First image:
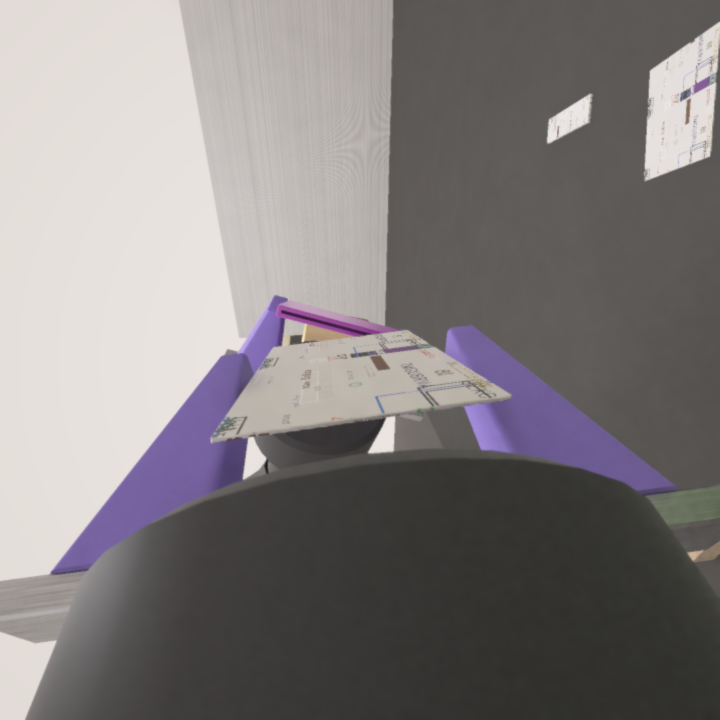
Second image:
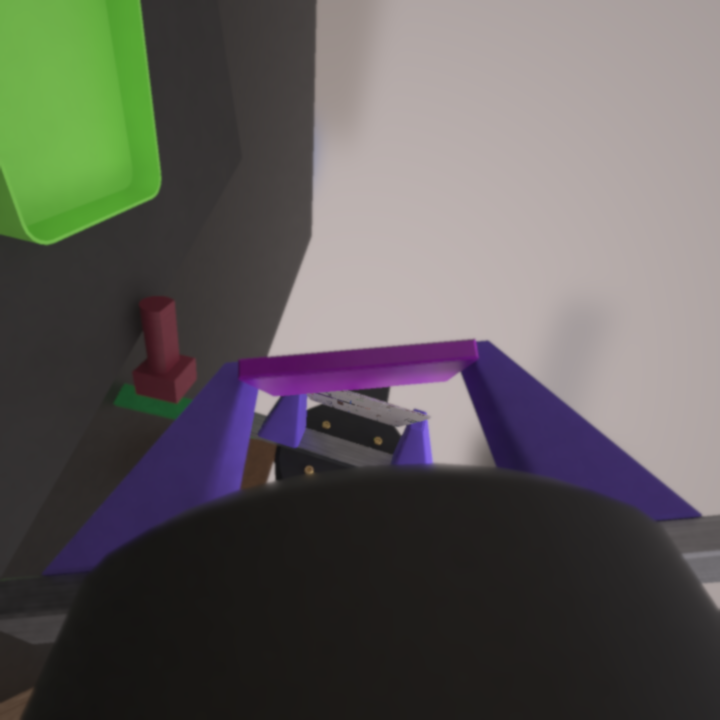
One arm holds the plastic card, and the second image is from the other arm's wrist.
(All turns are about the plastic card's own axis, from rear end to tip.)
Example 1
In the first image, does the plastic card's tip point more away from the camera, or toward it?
Away
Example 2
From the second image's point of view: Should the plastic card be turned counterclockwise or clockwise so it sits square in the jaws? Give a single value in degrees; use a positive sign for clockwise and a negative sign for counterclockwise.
0
